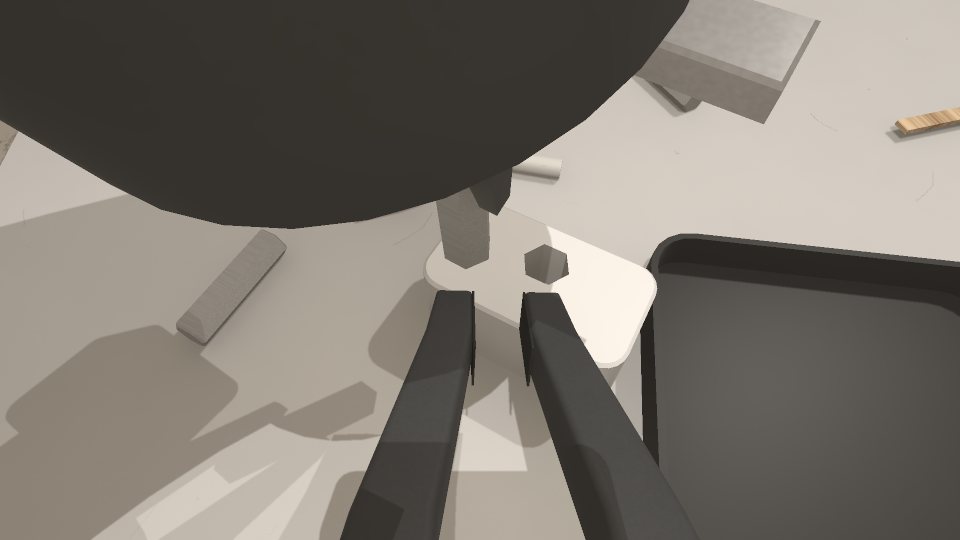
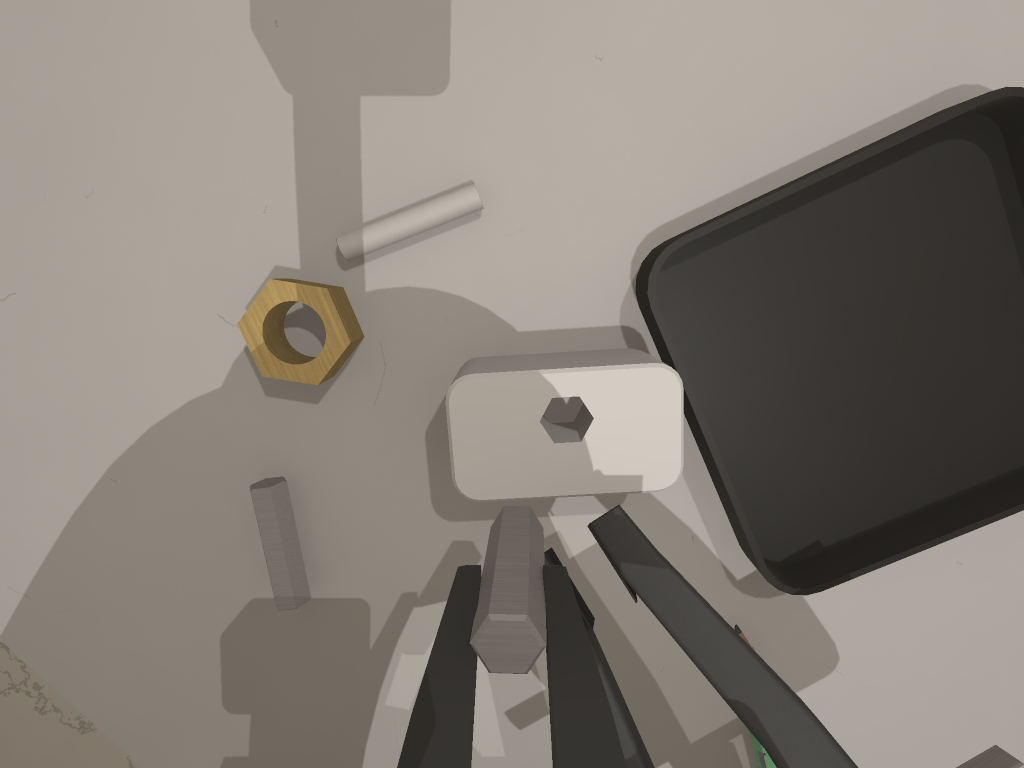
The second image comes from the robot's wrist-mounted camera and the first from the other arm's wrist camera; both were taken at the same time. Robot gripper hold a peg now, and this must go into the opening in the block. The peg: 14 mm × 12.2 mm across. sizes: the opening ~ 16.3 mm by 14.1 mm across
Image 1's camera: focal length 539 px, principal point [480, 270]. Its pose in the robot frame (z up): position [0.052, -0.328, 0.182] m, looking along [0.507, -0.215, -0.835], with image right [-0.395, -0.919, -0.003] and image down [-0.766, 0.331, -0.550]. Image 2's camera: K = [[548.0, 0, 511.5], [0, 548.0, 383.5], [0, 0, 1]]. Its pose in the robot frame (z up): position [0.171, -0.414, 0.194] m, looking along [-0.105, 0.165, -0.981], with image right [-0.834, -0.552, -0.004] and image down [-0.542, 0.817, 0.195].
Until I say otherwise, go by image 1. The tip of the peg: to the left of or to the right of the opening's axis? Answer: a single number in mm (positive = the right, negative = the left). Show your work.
Tip at [467, 250], opening at [546, 264]
Gap along the axis ≈ 23.3 mm
Pushed straight in, it lands at [469, 293]
Its miss has a component of 74.5 px to the left
Scale that way ≈ 3.1 px/mm
Offset = 74.5 / 3.1 = 24.0 mm
Answer: -24.0
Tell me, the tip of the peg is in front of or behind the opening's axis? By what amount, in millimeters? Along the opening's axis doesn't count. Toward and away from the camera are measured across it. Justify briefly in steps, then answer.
Image 1: tip at [467, 250], opening at [546, 264]
Image 2: tip at [517, 526], opening at [566, 420]
Let g be the gap along the axis, d the offset away from image 1's camera, and s the offset to the right in image 1
s ≈ -24.0 mm
In image 1 it looks 0.0 mm out along the axis: 0.57 g + 0.82 d + 0.1 s = 0.0
In image 2 it looks 22.2 mm out along the axis: 0.28 g - 0.95 d - 0.13 s = 22.2
Solving: g = 23.2 mm, d = -13.2 mm
Answer: 13.2 mm in front
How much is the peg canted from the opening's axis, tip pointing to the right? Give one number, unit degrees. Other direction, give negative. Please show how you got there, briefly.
Tip at [467, 250]
20 mm back along its center line: [463, 202]
If it were straight, that would be at [466, 203]
The difference has a component of 2.9 px to the left
At about 3.98 px/mm, that's 2.9 / 3.98 = 0.7 mm
Its rear end leans asin(0.7 / 20) = 2° that way, so its tip points to the right
Answer: 2
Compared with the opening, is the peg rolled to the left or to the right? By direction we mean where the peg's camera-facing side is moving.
left
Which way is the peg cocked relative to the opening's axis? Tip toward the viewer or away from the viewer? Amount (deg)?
1 deg toward
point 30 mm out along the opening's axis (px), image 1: [556, 204]
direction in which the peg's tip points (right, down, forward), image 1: [0.04, 0.57, 0.82]
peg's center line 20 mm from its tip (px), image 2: [514, 565]
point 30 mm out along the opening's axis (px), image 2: [578, 451]
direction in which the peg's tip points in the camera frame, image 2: [0.04, -0.20, 0.98]
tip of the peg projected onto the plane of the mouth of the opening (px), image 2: [516, 492]
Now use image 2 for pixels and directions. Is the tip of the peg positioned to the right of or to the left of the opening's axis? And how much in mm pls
18.3 mm left
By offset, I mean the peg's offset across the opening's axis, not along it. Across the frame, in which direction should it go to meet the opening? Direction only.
right
